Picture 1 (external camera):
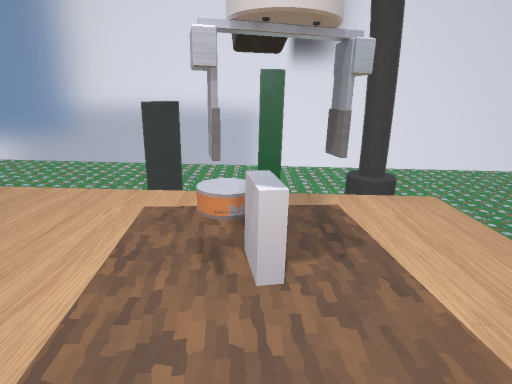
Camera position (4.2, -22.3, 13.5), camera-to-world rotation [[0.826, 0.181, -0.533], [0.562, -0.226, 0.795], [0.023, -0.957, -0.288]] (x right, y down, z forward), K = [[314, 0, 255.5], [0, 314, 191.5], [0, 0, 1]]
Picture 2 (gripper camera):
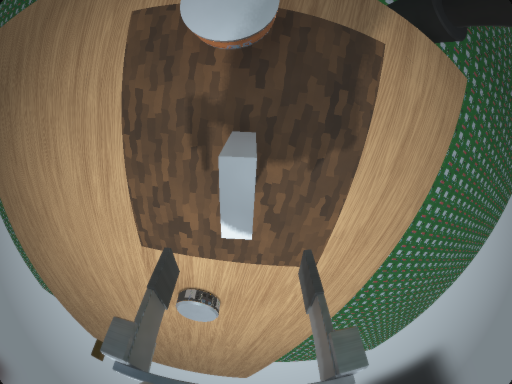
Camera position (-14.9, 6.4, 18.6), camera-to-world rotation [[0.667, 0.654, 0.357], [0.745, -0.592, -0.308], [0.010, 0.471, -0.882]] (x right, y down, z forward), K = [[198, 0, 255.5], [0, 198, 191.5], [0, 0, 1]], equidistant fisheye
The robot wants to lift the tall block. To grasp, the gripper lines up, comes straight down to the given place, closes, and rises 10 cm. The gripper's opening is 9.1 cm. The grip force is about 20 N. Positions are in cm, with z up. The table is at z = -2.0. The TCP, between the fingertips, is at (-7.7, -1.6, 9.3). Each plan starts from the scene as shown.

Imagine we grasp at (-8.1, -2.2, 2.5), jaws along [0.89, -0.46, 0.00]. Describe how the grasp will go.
A finger hits the tall block on the way in.

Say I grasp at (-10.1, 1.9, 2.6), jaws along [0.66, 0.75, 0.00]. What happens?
It's held firmly, and lifts cleanly.

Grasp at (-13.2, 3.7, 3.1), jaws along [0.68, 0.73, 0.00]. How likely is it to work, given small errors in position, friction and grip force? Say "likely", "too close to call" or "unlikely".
likely

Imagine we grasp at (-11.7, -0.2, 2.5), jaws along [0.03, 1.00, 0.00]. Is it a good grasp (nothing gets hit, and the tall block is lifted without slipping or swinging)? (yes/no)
yes

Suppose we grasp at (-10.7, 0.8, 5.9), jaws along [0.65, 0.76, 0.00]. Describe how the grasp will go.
It's held firmly, and lifts cleanly.

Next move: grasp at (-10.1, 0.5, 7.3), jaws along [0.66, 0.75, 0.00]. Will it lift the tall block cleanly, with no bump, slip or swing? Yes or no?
No

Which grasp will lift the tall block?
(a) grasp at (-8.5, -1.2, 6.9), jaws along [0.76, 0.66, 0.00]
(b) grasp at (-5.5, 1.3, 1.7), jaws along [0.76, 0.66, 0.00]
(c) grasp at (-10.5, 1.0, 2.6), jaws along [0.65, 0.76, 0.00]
(c)
